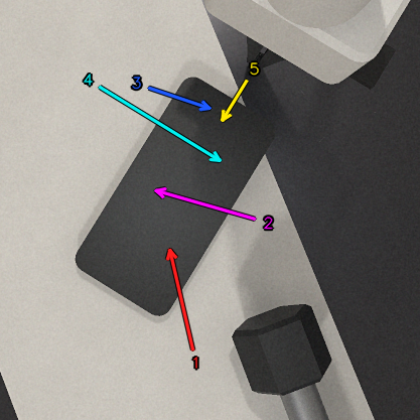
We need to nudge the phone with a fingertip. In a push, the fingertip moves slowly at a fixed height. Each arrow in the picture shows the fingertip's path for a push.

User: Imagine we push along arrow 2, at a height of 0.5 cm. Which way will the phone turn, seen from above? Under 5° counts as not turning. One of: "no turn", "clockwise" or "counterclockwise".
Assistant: no turn
